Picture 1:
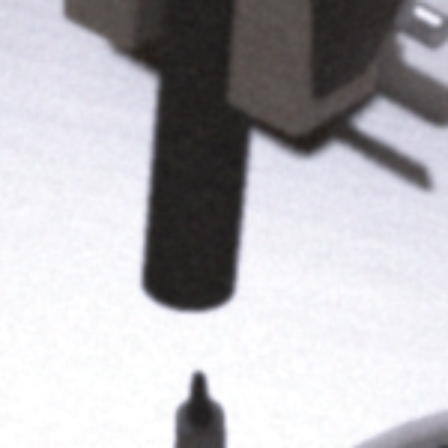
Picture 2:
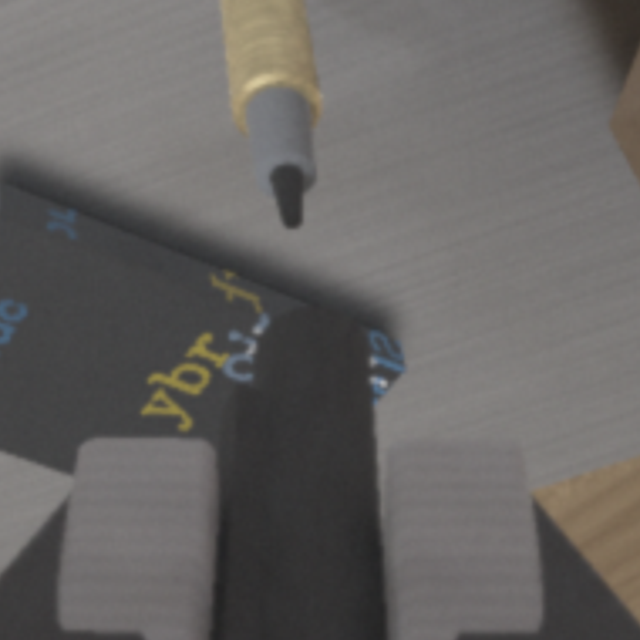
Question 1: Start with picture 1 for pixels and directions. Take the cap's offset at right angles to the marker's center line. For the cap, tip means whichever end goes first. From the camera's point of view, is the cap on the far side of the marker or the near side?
The near side
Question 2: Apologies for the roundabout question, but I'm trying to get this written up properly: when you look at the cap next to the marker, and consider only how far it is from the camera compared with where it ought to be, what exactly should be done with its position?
Move it farther from the camera
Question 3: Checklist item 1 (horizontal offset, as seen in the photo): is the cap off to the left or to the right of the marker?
Left
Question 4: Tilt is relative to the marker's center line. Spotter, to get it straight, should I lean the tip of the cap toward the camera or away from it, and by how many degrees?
Away from the camera, 15°
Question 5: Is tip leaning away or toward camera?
toward
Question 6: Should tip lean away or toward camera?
away
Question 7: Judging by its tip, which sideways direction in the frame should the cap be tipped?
Right
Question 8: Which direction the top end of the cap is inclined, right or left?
It is inclined to the right.
